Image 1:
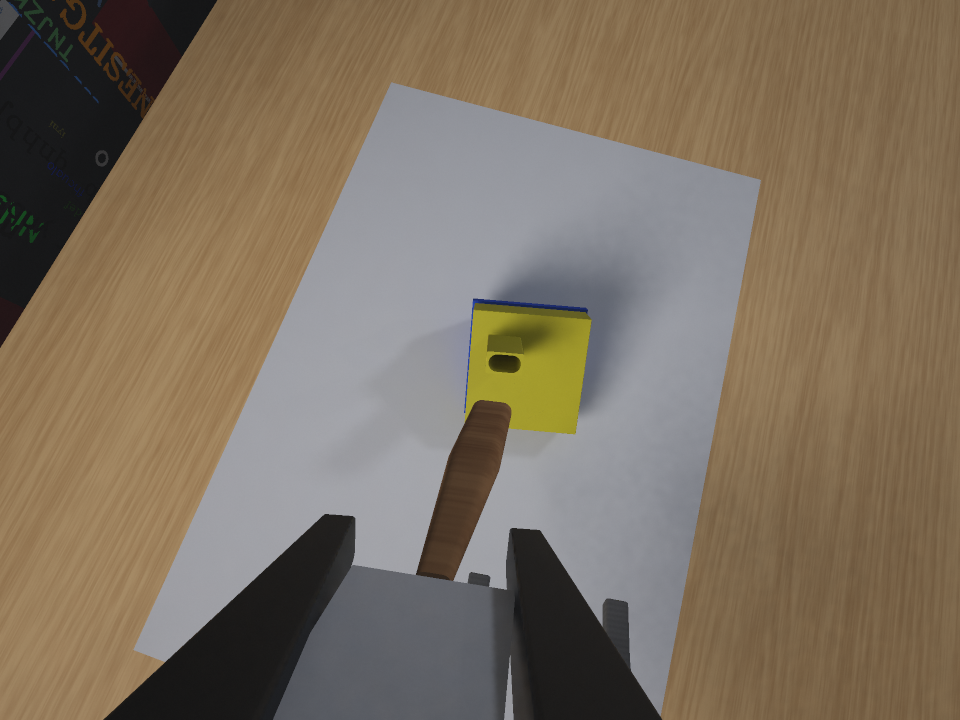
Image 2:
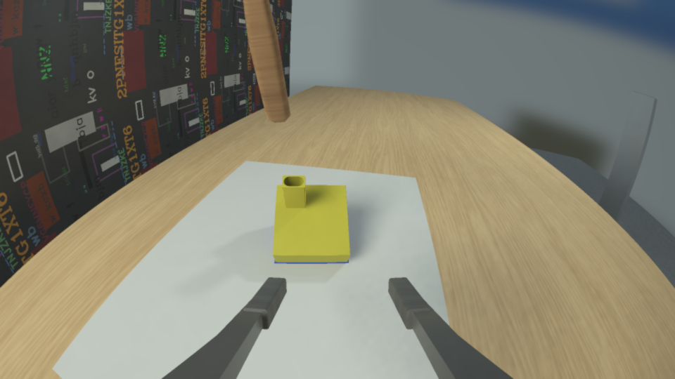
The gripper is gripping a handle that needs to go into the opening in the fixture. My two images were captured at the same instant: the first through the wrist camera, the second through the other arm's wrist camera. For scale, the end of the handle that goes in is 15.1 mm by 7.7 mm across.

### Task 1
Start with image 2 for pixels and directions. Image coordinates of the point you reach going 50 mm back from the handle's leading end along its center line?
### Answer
[264, 49]
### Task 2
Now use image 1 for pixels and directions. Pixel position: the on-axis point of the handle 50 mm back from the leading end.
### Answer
[476, 456]
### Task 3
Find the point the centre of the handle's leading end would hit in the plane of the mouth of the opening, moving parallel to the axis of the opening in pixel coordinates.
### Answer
[493, 359]
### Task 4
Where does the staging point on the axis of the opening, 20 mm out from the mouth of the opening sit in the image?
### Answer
[505, 375]
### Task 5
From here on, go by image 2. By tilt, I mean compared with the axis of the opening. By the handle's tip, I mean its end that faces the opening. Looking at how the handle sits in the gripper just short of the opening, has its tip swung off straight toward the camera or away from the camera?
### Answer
Its tip has swung 5° toward the camera.
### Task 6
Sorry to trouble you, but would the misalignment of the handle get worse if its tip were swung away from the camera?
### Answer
No
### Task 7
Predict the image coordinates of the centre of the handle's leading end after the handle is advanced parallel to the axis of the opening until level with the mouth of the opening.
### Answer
[286, 179]
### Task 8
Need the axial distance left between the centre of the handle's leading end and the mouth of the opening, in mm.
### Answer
70.3 mm
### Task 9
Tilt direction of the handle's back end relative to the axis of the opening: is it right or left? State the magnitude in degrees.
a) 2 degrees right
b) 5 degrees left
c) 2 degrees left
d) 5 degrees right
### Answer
b
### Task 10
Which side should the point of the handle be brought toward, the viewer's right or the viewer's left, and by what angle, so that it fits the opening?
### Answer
The viewer's left, 5°
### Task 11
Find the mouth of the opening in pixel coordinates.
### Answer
[293, 181]
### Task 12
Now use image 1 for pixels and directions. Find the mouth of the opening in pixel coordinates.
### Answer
[504, 363]
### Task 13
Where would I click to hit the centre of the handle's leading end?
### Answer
[492, 407]
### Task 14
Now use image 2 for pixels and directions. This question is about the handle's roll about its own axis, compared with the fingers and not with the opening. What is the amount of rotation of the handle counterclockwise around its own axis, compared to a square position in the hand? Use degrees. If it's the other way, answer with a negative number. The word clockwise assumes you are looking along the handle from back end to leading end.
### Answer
0
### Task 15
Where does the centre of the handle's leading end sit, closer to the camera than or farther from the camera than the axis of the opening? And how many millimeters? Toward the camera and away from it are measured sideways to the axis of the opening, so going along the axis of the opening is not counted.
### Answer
farther, 2.8 mm
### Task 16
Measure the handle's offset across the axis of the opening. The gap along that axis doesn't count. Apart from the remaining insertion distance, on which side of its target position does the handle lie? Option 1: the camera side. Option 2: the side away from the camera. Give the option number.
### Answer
2
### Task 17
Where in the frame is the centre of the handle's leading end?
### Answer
[279, 119]
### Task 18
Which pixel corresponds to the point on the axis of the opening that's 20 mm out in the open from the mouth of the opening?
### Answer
[292, 167]
